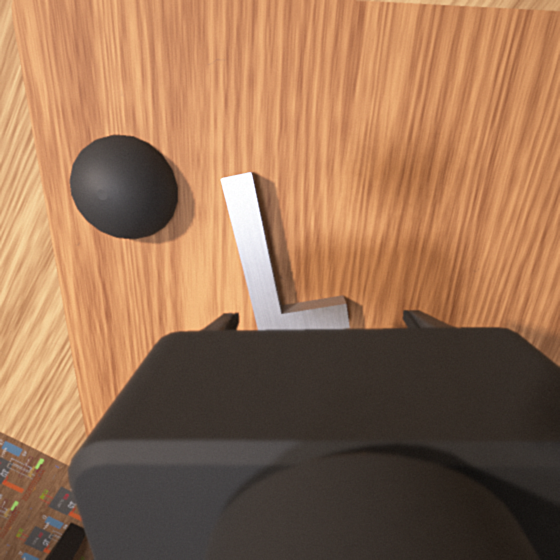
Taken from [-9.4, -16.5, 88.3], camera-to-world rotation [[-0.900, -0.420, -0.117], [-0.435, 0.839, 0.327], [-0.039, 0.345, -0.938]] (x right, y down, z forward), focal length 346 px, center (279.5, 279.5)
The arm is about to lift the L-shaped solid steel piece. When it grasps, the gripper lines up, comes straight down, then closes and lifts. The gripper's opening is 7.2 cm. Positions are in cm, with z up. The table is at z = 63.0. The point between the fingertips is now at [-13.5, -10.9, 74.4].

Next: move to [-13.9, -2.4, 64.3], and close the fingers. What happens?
The fingers miss it, and close on air.

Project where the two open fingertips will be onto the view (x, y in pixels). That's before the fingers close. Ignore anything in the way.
[221, 348] and [310, 347]
